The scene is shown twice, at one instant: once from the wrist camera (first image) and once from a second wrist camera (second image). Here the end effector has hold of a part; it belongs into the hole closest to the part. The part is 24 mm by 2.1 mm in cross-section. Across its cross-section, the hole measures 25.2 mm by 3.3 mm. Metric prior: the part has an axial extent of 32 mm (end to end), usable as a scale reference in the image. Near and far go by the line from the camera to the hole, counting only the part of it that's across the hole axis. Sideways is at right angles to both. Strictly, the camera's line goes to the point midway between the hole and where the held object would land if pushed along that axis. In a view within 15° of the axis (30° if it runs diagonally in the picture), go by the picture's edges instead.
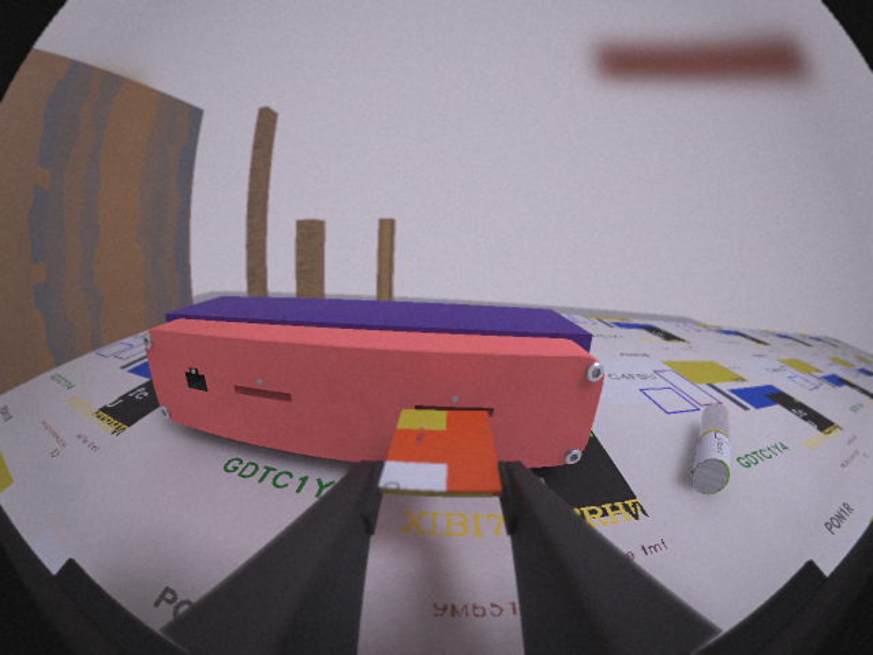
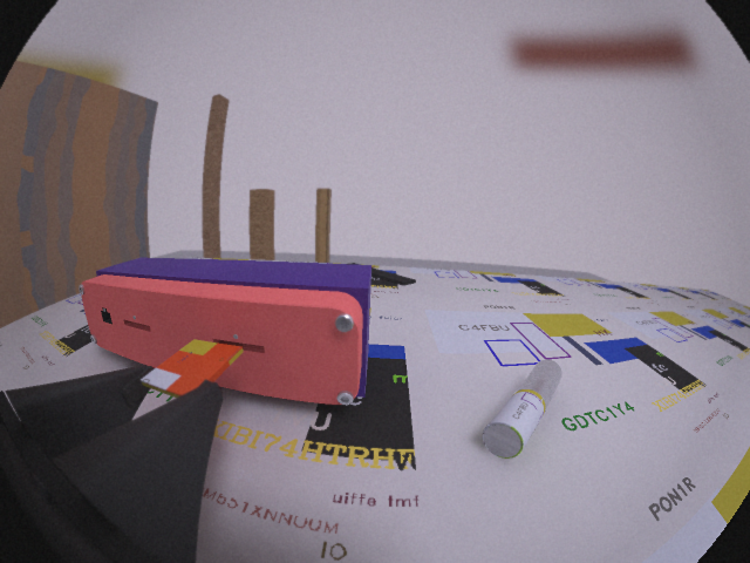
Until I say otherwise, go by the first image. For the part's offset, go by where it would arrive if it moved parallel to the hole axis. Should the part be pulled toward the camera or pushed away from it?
pushed
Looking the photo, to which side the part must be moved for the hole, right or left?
Right
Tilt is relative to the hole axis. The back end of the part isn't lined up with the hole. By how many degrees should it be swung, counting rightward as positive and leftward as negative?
+2°
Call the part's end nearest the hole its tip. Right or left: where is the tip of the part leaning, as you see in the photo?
right
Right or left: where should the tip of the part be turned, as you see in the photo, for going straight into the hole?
left
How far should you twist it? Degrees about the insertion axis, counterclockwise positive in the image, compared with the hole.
-2
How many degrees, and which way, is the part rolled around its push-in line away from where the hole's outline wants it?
2° counterclockwise.
